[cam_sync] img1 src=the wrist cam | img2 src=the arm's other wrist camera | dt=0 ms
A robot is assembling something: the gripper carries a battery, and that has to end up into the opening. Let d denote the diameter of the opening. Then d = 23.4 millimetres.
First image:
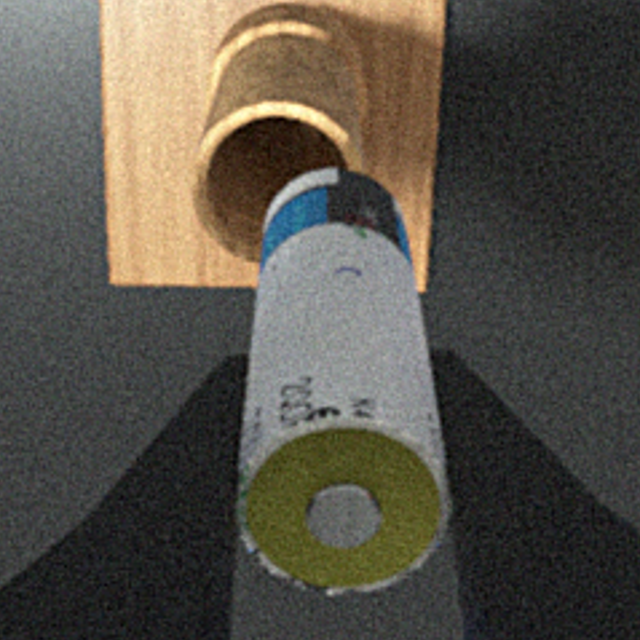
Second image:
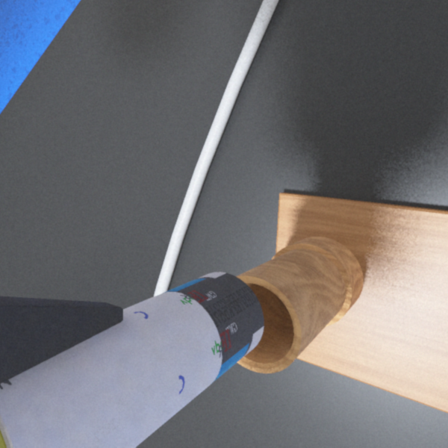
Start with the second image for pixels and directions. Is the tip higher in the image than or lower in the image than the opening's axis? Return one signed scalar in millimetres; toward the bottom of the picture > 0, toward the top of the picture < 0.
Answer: -9.0
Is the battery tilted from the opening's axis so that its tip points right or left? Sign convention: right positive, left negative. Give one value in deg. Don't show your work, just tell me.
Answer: 0
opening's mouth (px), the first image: (277, 186)
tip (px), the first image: (335, 235)
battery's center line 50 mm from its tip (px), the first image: (340, 407)
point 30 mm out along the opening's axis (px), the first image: (270, 260)
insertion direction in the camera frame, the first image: [-0.01, -0.49, 0.87]
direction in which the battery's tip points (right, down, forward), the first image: [-0.01, -0.49, 0.87]
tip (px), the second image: (225, 312)
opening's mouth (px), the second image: (253, 323)
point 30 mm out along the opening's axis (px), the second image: (200, 361)
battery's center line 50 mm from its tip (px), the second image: (84, 396)
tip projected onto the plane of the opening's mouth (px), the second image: (256, 294)
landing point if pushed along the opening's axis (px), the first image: (333, 190)
